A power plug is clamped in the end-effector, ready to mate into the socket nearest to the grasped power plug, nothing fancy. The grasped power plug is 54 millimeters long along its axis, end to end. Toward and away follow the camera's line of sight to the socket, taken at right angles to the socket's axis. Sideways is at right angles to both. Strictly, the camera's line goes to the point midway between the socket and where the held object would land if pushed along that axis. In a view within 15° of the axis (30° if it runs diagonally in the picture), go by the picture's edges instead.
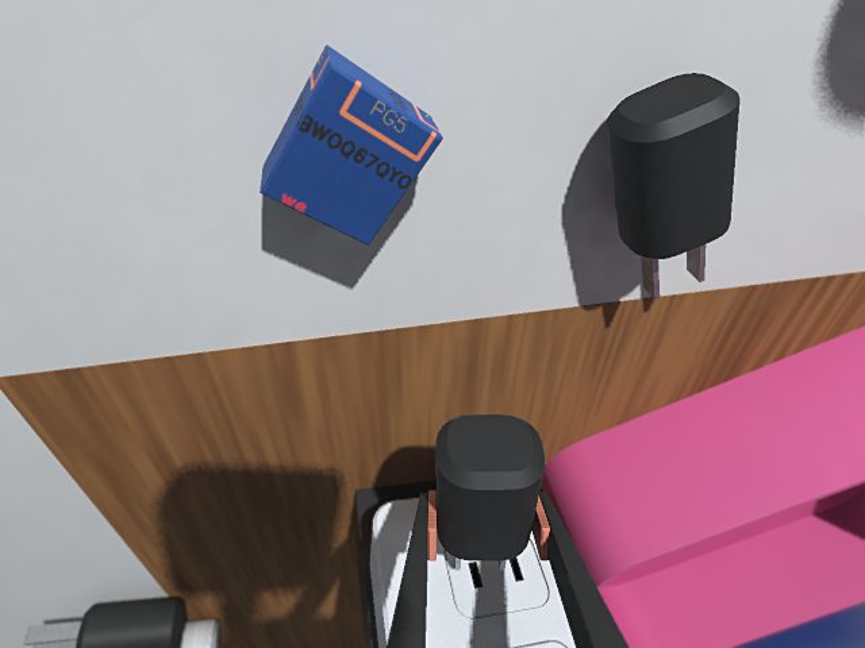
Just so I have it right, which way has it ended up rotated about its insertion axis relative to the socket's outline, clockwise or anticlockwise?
Clockwise

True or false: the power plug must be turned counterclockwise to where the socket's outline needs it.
True

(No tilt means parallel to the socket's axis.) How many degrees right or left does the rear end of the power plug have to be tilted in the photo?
7° right.

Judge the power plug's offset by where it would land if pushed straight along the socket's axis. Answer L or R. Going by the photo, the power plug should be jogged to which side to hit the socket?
R
